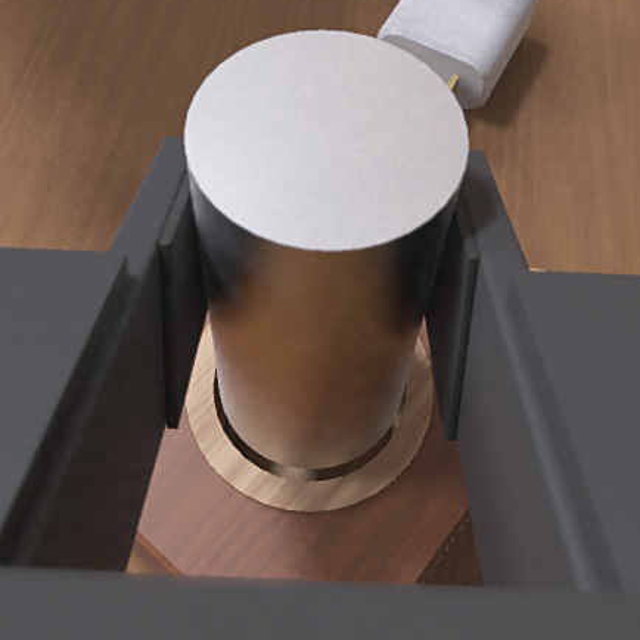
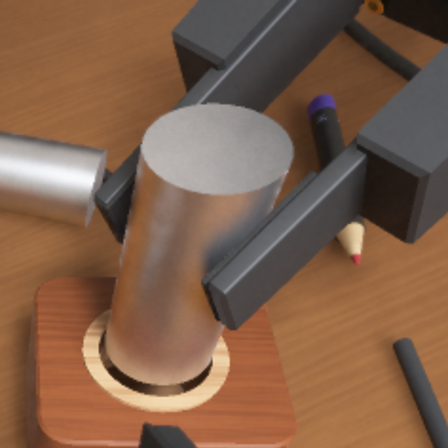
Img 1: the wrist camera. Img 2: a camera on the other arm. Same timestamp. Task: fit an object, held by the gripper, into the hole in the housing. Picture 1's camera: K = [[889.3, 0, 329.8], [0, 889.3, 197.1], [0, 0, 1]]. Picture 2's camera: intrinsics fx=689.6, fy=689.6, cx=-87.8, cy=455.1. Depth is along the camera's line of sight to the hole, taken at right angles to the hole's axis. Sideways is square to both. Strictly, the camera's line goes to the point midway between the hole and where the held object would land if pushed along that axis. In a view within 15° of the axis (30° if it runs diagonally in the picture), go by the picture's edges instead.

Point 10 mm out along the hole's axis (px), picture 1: (311, 357)
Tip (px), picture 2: (158, 343)
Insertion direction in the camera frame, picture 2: [0.07, 0.53, 0.85]
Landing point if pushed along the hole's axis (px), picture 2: (155, 351)
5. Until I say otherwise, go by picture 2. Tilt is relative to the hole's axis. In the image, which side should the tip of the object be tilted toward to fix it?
Left
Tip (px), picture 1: (311, 378)
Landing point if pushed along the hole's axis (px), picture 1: (311, 386)
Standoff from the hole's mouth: 3 mm
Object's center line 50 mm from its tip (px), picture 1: (324, 169)
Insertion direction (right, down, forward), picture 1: [-0.03, 0.54, 0.84]
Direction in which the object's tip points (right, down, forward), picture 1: [-0.04, 0.58, 0.81]
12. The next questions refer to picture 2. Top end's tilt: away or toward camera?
toward
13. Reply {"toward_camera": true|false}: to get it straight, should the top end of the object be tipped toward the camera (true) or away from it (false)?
{"toward_camera": false}
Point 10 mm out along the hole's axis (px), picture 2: (164, 325)
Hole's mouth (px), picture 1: (310, 384)
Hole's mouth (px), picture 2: (155, 352)
